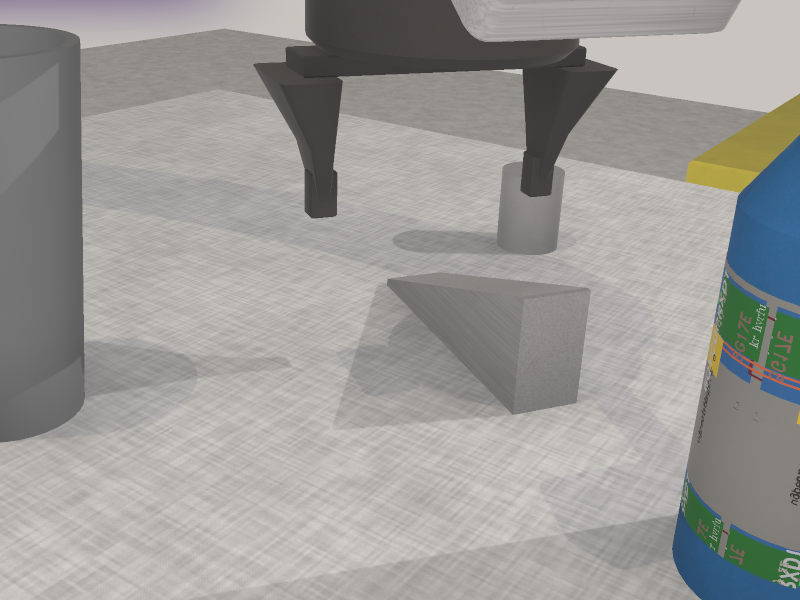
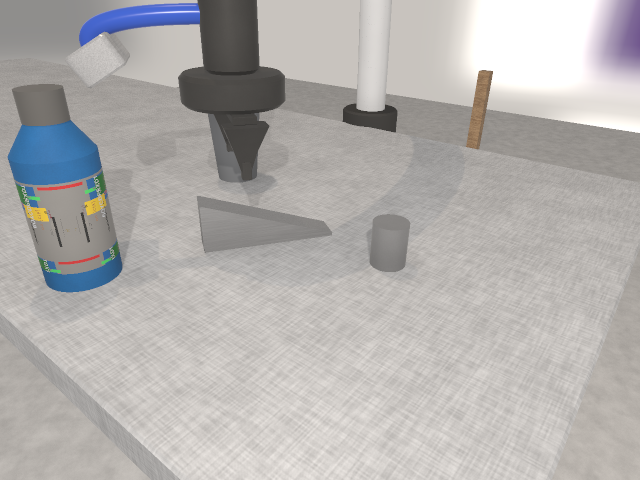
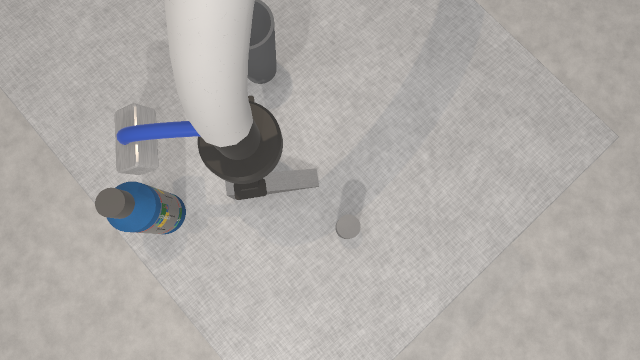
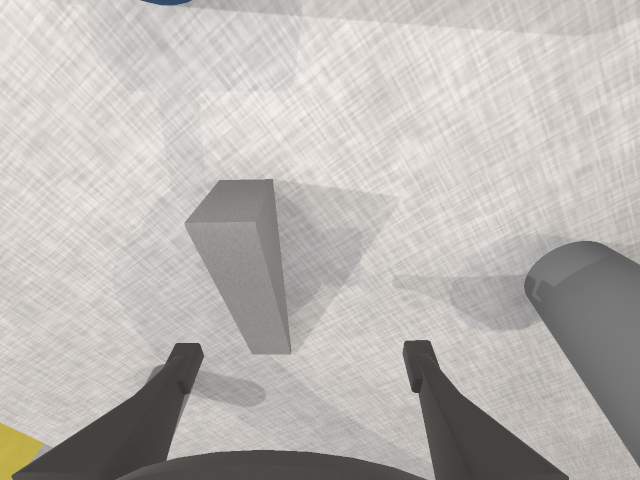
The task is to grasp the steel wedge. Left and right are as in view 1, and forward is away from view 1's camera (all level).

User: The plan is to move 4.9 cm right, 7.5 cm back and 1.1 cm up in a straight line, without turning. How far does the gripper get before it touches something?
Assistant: About 8.2 cm
